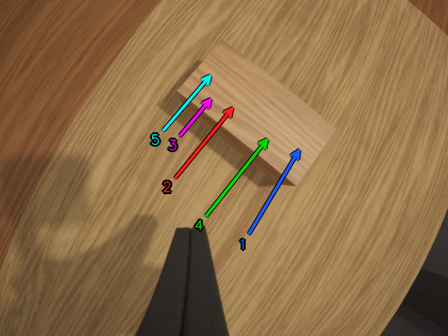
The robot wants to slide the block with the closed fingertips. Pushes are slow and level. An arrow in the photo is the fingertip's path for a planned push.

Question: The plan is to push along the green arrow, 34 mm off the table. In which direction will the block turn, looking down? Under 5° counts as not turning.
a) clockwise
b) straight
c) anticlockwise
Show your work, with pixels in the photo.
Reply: The push goes from (206, 215) to (266, 140).
In the photo, it goes mostly up.
The center of mass is at (254, 117). Projected to the push's height, it's at (257, 112).
The push's line passes right of the center of mass.
Pushing up, right of the center of mass, turns it counterclockwise.
Answer: c
